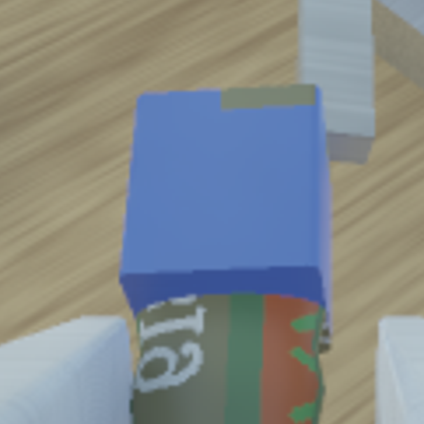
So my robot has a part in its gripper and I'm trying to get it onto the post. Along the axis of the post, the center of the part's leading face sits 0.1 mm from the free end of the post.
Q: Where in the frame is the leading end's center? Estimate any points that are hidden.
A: (238, 138)

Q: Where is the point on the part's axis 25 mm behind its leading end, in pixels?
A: (228, 360)

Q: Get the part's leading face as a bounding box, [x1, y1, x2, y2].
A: [134, 80, 332, 189]

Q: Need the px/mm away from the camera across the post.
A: 6.9

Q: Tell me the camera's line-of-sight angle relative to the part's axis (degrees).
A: 48.8°

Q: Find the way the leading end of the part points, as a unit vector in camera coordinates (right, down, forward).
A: [0.00, -0.89, 0.46]

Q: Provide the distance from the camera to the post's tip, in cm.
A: 11.7 cm

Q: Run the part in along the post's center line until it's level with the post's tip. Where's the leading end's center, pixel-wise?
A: (238, 137)

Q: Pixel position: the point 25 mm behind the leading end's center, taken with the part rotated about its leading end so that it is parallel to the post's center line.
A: (228, 360)

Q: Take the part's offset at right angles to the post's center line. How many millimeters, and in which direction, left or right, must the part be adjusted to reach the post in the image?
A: 9.4 mm, right

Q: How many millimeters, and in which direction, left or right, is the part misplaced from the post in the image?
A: 9.4 mm, left

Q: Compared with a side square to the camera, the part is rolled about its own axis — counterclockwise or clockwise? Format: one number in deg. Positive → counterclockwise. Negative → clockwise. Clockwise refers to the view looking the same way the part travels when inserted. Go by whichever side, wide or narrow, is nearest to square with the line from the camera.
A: 10.3

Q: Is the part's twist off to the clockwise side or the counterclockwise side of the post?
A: counterclockwise

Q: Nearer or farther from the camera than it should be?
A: nearer

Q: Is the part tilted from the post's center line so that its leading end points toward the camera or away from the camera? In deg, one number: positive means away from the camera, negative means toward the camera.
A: 0.0
